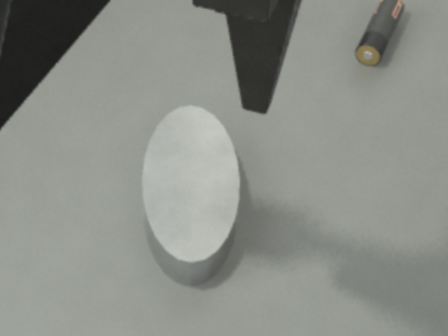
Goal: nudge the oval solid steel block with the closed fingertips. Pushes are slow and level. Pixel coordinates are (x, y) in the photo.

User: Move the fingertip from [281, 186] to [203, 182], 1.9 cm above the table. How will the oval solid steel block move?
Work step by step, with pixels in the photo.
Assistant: In the photo, it goes mostly left.
The center of mass is at [190, 191]. Projected to the push's height, it's at [190, 183].
The push's line passes through the center of mass.
Pushing left, through the center of mass, slides it with almost no turn.
Answer: It slides along with almost no turn.
